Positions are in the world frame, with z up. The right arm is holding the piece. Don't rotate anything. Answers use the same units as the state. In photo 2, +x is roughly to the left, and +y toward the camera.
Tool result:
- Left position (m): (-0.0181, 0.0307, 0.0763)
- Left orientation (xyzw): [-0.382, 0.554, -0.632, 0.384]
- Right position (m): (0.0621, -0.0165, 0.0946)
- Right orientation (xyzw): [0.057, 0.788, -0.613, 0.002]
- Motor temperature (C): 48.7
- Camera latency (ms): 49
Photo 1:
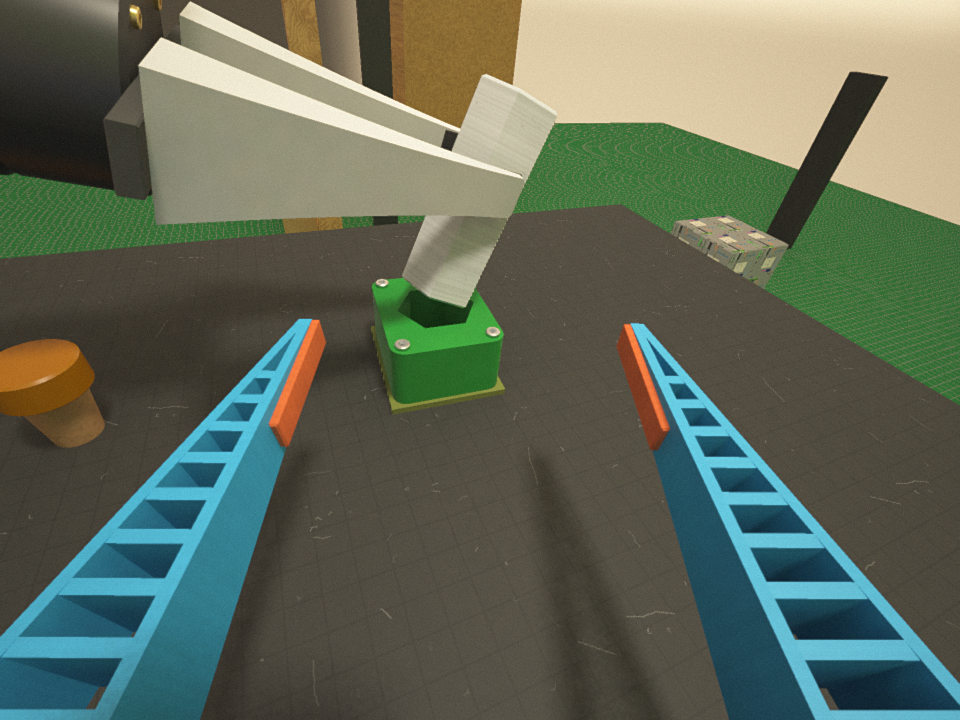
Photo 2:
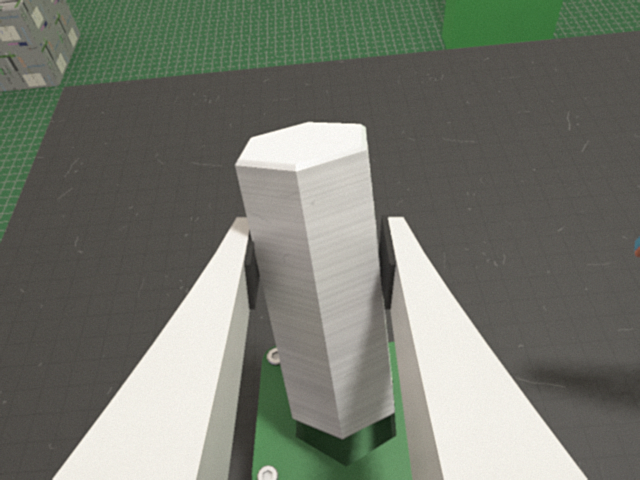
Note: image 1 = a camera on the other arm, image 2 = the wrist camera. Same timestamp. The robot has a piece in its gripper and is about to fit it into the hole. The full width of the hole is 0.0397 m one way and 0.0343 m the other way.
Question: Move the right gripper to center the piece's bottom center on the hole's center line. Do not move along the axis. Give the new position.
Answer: (0.0621, -0.0165, 0.0946)
